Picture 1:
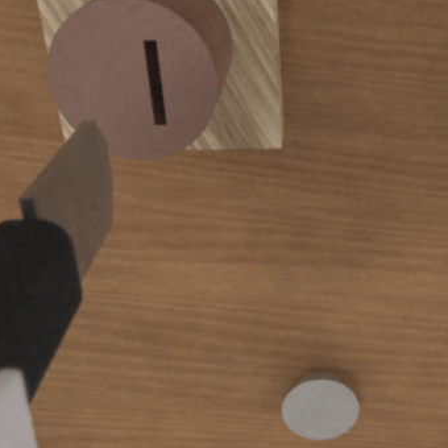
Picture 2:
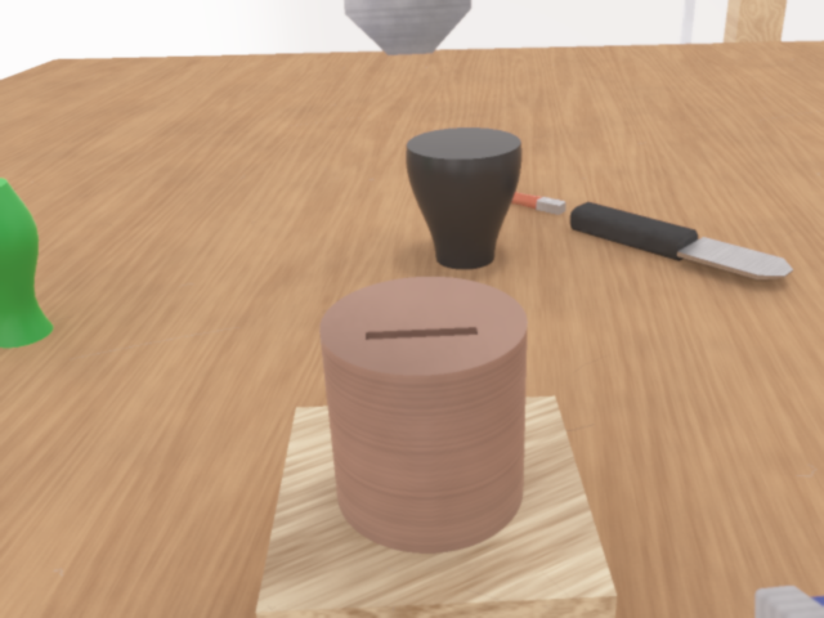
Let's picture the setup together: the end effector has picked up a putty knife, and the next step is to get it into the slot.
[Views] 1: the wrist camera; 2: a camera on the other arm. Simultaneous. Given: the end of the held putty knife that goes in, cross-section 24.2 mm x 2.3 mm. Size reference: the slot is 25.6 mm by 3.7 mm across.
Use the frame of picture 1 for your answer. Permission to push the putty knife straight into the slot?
Yes. It's lined up and straight, so guide it straight in.
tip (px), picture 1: (107, 160)
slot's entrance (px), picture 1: (155, 84)
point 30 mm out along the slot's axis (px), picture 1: (134, 115)
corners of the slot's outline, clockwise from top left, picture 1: (143, 40), (156, 40), (166, 125), (154, 125)
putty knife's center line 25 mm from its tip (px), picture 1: (77, 207)
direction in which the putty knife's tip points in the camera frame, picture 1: [-0.09, -0.48, 0.88]
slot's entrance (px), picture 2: (421, 333)
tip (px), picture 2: (410, 53)
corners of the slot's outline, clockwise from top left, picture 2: (366, 331), (476, 326), (477, 334), (365, 339)
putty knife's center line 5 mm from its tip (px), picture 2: (408, 27)
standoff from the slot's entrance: 6.23 cm
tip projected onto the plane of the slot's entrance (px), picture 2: (421, 333)
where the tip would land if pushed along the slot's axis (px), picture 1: (156, 83)
